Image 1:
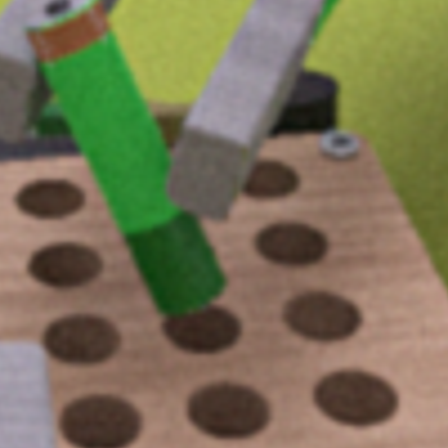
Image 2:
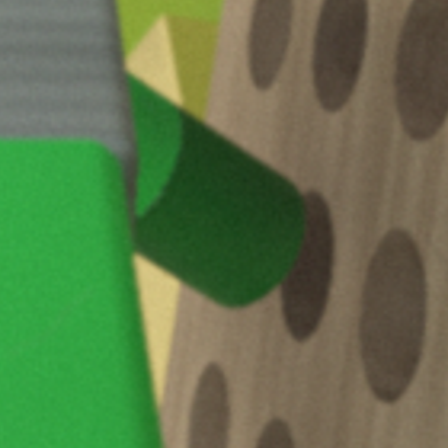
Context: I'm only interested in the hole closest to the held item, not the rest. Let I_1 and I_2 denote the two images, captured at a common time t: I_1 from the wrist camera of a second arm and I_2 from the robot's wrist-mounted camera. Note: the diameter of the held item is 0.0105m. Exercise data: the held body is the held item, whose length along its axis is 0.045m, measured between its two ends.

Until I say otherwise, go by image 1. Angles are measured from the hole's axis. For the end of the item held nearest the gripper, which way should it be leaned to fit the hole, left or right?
right

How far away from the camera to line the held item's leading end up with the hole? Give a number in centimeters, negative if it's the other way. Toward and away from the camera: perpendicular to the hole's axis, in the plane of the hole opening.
-0.07

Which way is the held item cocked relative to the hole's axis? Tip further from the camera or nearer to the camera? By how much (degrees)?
15 degrees nearer

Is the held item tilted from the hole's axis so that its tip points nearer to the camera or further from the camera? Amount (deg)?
15 degrees nearer
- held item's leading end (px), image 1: [193, 298]
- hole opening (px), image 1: [202, 327]
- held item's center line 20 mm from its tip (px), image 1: [134, 171]
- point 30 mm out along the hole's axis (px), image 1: [209, 147]
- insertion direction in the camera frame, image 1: [0.05, 0.82, 0.57]
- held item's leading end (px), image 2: [255, 242]
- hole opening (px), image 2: [306, 264]
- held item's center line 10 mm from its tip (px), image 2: [160, 181]
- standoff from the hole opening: 0.45 cm
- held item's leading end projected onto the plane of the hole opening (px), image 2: [313, 251]
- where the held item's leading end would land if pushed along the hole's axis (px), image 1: [192, 323]
